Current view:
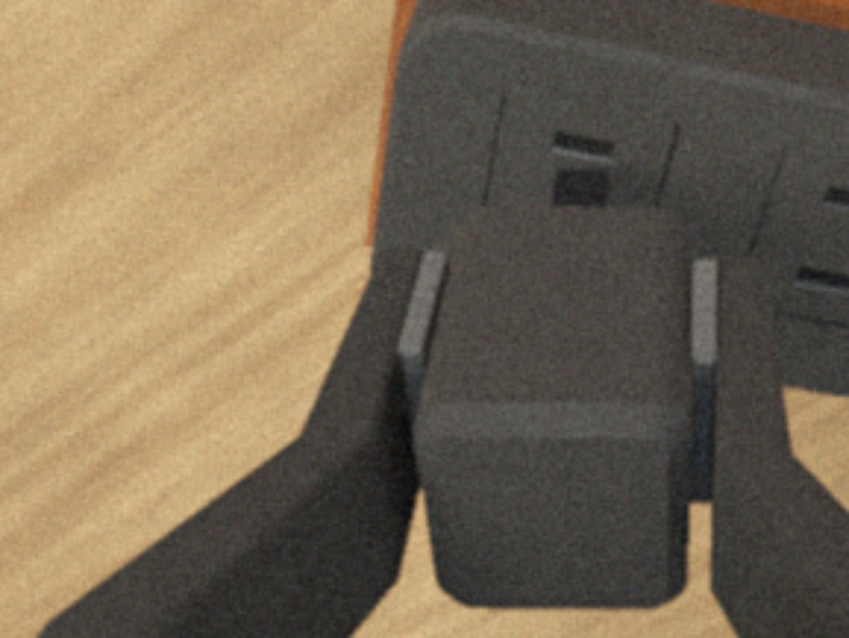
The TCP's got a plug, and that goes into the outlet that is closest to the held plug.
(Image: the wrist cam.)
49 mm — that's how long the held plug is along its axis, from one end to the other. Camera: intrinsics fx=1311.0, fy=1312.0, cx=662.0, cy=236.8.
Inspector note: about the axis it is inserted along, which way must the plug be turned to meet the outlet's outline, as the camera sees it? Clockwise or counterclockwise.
clockwise
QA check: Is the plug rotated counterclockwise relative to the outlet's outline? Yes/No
Yes
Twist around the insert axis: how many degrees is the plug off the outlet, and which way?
13°, counterclockwise
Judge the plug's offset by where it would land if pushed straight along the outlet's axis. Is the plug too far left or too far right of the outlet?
right
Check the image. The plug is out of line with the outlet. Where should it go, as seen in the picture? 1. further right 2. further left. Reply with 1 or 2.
2
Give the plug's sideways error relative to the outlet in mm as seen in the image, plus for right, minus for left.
+1.6 mm
